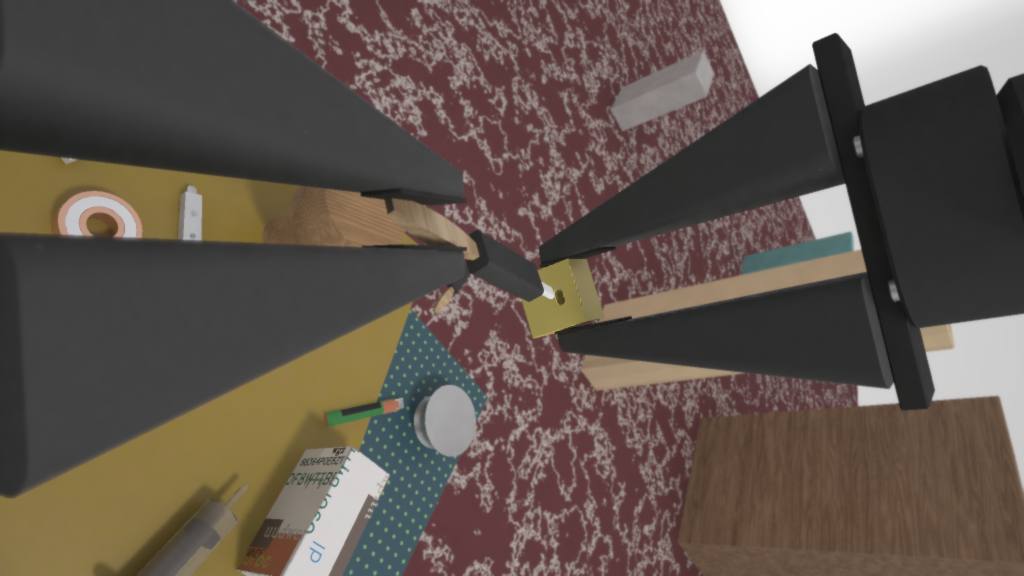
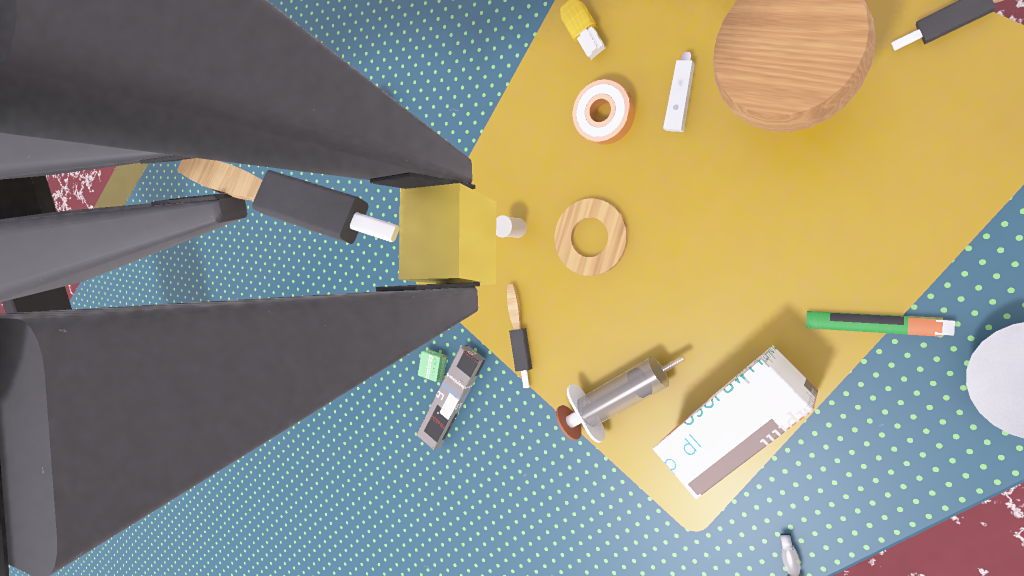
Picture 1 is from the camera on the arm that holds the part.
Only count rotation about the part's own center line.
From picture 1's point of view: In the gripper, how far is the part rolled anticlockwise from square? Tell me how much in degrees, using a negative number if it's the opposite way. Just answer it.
29

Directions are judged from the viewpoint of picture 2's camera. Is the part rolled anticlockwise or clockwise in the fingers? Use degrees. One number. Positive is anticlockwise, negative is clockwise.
-29

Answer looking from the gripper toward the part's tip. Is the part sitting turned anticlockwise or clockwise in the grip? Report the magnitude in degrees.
Anticlockwise, 29°

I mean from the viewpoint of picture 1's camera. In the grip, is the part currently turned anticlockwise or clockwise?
Anticlockwise
